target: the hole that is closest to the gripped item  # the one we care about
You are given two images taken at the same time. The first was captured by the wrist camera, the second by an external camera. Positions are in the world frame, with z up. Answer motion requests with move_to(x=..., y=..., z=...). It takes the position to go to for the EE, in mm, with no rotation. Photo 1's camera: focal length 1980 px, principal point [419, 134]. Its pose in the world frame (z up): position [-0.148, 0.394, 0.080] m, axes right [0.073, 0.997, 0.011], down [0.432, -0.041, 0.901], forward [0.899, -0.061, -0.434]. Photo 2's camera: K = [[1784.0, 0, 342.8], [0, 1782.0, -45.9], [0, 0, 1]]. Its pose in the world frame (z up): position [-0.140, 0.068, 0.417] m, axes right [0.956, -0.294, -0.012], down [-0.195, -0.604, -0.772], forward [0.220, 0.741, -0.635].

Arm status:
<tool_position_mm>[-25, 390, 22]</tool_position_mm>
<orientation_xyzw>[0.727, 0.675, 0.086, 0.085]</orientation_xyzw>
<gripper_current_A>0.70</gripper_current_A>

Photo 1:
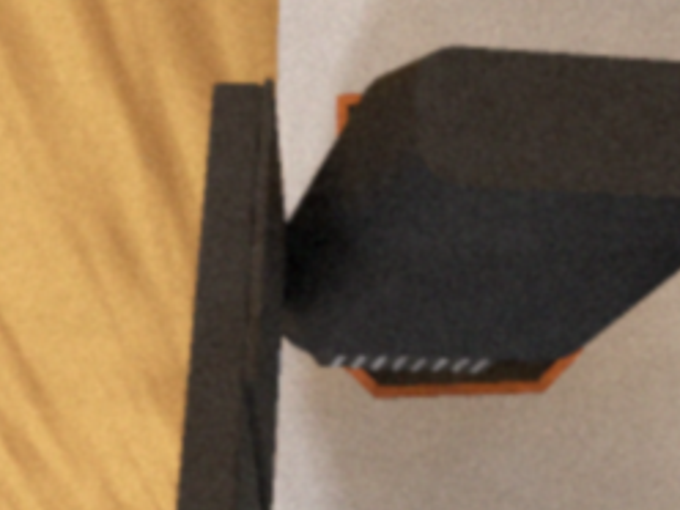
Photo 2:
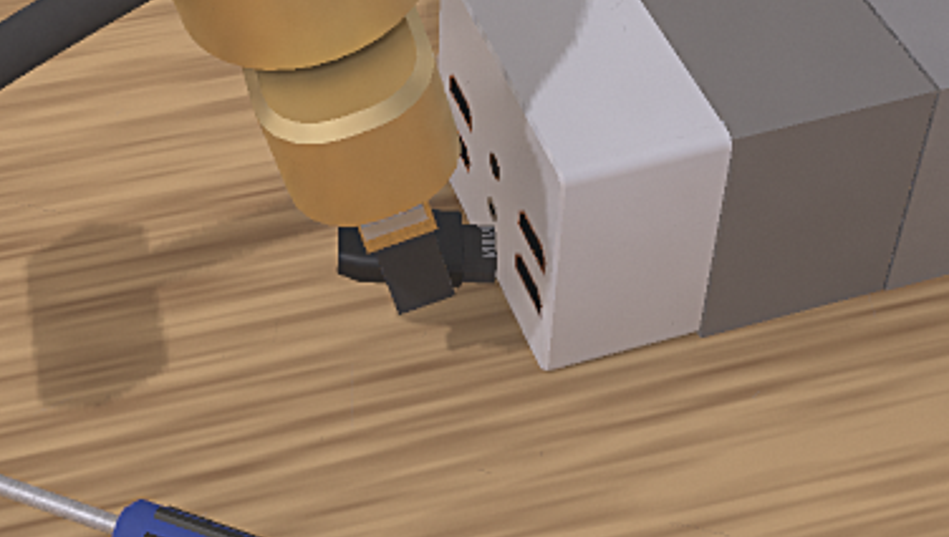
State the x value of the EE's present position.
-25 mm
